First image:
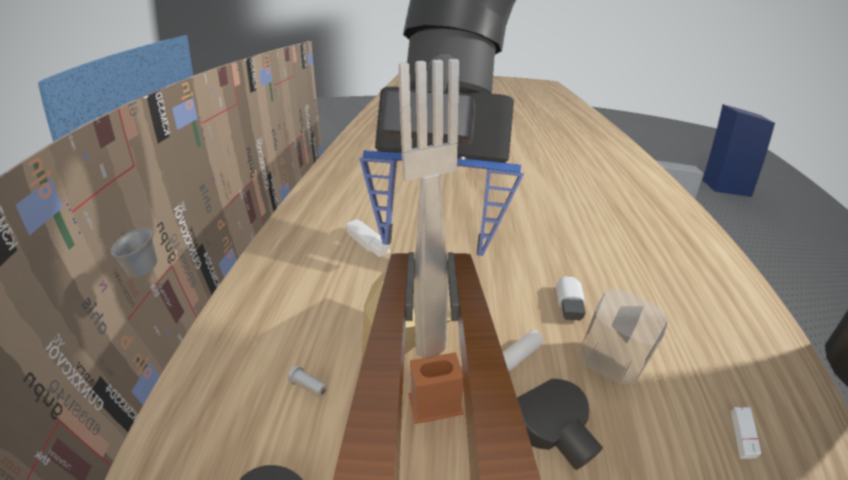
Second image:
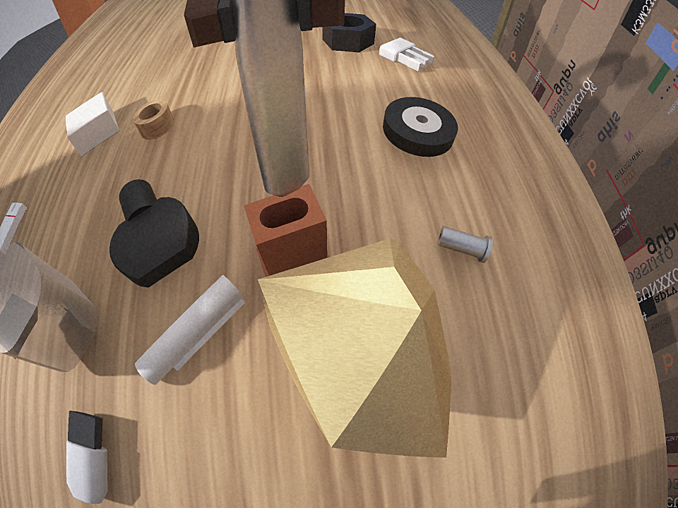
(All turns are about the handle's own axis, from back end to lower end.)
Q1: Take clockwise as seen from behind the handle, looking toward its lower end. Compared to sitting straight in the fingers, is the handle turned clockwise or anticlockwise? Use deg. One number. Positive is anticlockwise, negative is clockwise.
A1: 23

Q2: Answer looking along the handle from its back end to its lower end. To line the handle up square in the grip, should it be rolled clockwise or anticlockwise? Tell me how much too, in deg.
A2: 23 deg clockwise

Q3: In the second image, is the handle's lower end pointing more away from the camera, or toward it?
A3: away
